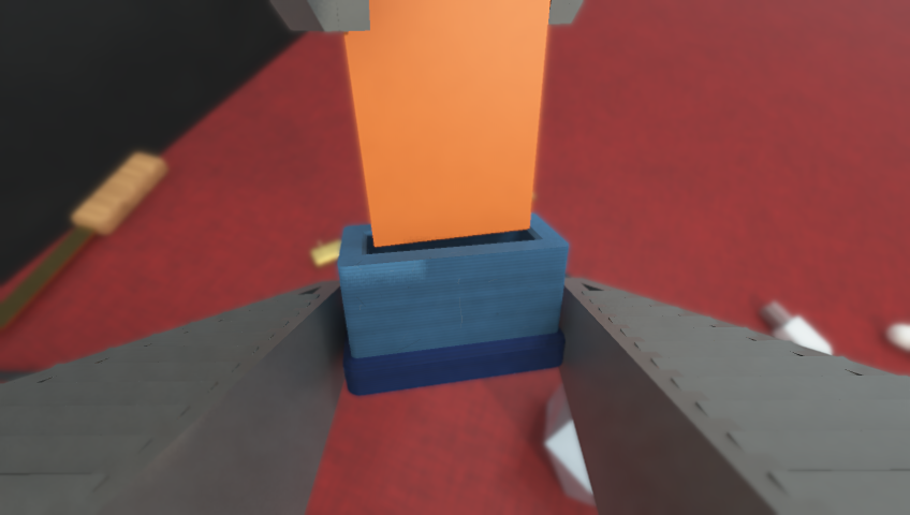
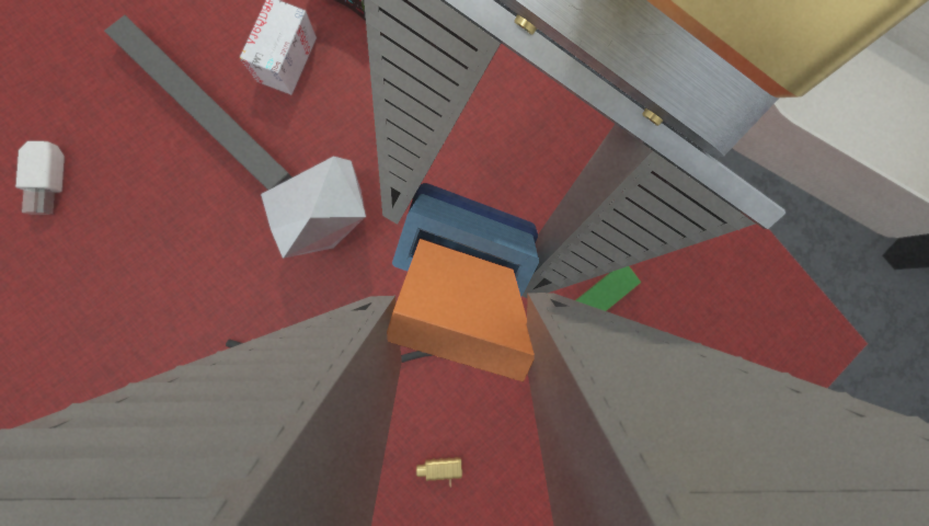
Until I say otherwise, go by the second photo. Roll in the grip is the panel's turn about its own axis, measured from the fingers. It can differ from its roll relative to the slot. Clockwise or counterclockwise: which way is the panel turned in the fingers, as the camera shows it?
clockwise

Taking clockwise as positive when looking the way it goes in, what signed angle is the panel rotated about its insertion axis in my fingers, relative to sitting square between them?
21°

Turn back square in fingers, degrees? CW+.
-21°

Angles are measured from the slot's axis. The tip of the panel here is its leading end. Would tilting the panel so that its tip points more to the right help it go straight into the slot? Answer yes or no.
yes

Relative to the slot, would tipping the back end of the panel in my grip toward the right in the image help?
No

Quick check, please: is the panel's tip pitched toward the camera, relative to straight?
No
